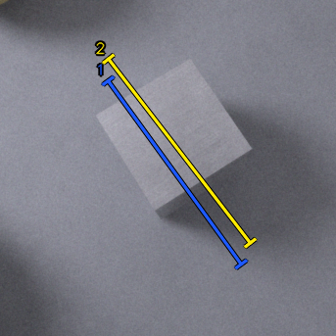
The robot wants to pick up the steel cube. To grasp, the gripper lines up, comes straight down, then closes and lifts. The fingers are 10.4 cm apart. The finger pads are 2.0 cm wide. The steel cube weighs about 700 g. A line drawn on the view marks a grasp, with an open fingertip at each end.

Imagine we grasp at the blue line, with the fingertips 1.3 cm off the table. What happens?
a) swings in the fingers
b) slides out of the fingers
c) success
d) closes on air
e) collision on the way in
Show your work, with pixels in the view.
Open fingertips: (108, 80) and (241, 264)
Way in: clear.
The fingers overlap it by 3.2 cm from their tips.
Width at the pads: 4.4 cm
Once gripped, the pads press on it head-on.
Weight: about 700 g
Center of mass: (174, 144), 0.6 cm horizontally from the middle of where it's gripped
The pads can hold that.
Answer: c
